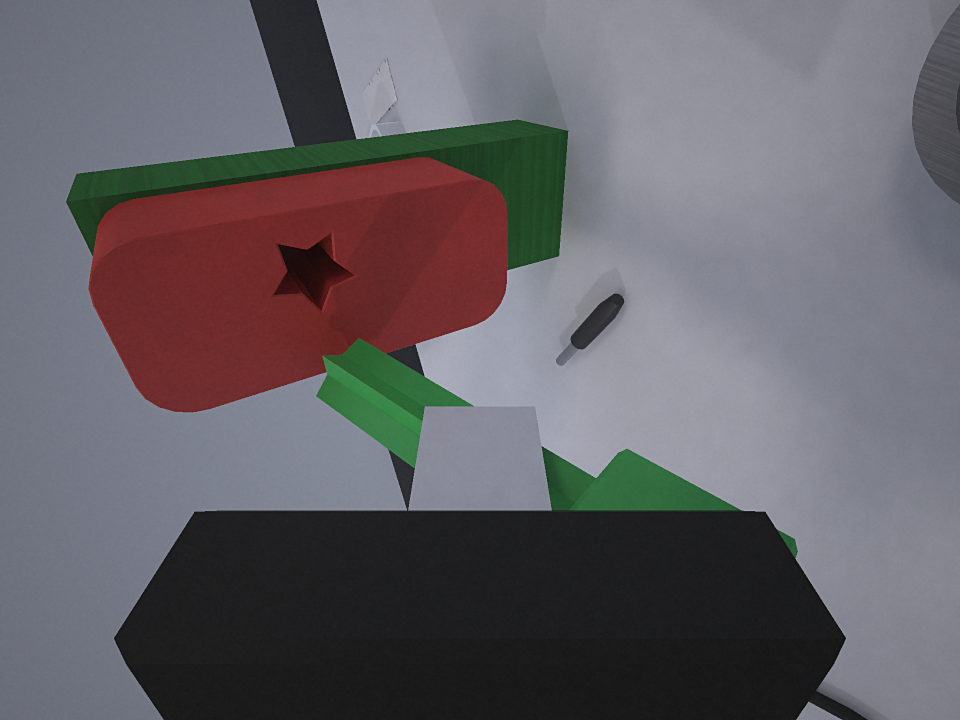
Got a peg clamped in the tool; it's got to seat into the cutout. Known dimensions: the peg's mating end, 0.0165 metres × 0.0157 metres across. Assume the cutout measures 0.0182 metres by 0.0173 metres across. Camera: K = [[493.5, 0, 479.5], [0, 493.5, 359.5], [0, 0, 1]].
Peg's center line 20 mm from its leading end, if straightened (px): (372, 416)
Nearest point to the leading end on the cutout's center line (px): (320, 282)
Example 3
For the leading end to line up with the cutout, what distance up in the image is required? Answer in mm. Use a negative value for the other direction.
22.7
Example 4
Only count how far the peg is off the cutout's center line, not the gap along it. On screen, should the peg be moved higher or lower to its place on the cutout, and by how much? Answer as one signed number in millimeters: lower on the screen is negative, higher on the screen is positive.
+22.7 mm
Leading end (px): (342, 369)
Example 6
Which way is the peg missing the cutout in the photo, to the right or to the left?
It's missing it to the right.
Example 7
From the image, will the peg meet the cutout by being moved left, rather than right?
Yes
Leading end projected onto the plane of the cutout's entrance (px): (334, 358)
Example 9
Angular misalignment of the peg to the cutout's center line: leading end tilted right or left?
Left
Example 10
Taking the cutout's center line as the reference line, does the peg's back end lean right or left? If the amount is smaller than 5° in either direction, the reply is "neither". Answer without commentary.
Right
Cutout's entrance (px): (313, 273)
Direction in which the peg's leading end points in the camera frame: [-0.77, -0.40, 0.50]
